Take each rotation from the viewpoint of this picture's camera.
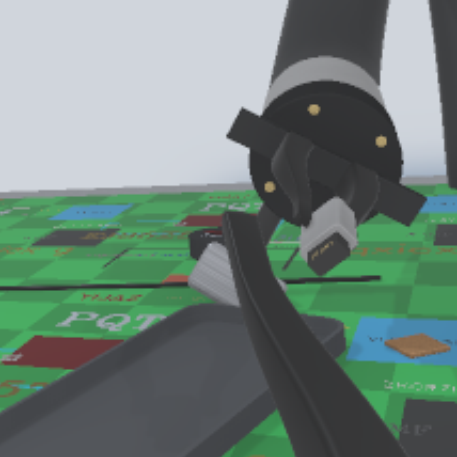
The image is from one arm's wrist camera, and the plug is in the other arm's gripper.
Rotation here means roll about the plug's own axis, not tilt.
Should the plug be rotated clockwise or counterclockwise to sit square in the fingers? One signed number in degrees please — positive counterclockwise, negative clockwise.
+20
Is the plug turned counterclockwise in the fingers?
no
